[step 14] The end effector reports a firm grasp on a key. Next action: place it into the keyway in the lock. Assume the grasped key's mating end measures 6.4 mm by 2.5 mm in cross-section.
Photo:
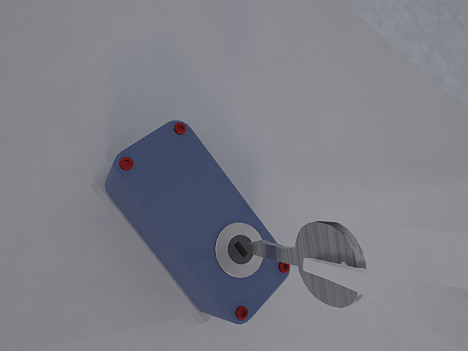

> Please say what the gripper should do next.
Swing the key's back end 10° toward the top of the picture and 5° to the near side, pivoting on its leading end. Twist it 27° counterclockwise, as seen from its back end. Move the key 1.4 mm toward the bottom of the picture and 1.9 mm to the near side. Then slide it straight in.

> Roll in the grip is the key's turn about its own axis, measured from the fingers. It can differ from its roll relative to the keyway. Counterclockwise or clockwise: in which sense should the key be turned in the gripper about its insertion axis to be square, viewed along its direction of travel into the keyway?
Clockwise

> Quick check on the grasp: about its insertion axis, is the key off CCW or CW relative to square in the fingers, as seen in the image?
CCW

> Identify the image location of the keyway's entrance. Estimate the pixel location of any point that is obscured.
(241, 249)

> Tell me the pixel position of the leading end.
(249, 245)

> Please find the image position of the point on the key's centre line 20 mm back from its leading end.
(279, 251)

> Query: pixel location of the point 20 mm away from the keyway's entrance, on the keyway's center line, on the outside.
(263, 247)

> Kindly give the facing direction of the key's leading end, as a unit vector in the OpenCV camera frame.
[-0.51, 0.05, 0.86]

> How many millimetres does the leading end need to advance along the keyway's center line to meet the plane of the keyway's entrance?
4.7 mm

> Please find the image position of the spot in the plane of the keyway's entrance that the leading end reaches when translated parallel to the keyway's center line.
(244, 245)
